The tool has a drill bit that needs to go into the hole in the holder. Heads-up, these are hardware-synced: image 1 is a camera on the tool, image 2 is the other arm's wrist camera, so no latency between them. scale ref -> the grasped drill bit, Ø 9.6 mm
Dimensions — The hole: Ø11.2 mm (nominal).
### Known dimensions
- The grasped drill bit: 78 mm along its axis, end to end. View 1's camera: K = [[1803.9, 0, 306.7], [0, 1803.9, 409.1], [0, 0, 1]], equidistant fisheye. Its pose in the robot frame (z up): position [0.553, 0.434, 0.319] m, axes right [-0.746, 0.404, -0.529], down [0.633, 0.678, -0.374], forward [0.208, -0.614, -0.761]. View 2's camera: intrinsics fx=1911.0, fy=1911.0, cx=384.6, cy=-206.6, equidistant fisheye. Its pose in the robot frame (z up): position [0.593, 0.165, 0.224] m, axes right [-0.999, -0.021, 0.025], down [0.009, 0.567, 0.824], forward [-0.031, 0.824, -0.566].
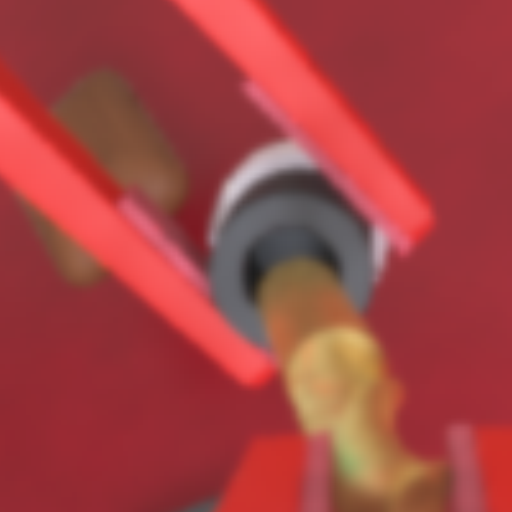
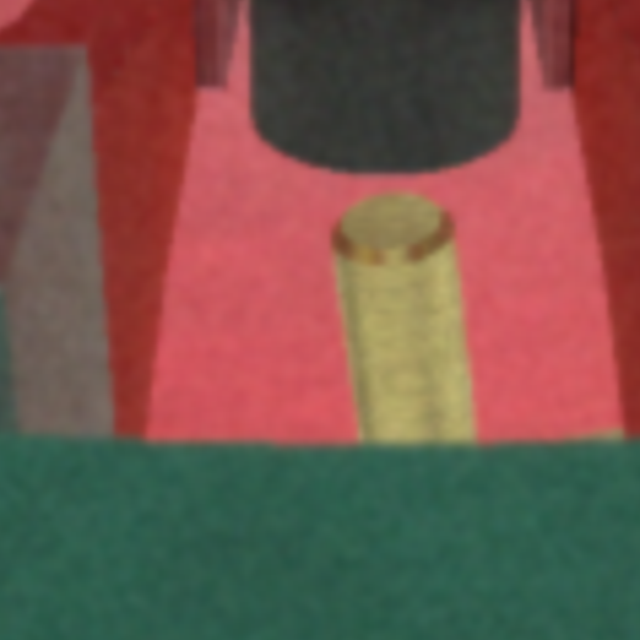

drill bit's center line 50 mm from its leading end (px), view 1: [362, 426]
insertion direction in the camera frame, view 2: [0.00, -0.96, -0.26]
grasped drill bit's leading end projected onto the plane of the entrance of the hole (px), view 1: [302, 281]
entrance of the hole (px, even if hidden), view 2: [385, 119]
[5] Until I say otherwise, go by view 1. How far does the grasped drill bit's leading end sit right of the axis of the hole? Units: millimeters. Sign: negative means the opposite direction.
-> 1.3
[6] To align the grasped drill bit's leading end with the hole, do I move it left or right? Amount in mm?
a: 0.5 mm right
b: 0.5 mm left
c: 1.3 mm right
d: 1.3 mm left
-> d
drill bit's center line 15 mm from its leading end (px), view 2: [409, 372]
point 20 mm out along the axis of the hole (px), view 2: [385, 350]
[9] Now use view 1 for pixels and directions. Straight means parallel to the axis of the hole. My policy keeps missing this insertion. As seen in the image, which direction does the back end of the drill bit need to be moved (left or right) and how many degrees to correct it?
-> Left, 8 degrees
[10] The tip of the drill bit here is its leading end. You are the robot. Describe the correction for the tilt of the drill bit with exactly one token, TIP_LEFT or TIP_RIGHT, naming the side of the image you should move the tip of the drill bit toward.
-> TIP_RIGHT
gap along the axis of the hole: 9.2 mm
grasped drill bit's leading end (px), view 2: [390, 220]
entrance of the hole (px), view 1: [291, 275]
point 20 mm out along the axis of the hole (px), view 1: [283, 314]
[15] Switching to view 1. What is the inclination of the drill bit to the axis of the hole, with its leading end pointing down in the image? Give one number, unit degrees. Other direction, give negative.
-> 0
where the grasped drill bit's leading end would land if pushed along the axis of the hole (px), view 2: [391, 111]
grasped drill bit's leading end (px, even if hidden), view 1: [299, 298]
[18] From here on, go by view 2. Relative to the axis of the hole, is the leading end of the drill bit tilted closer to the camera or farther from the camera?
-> closer
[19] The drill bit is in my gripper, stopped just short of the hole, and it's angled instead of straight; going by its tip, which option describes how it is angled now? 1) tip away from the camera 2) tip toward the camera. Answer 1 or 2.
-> 2
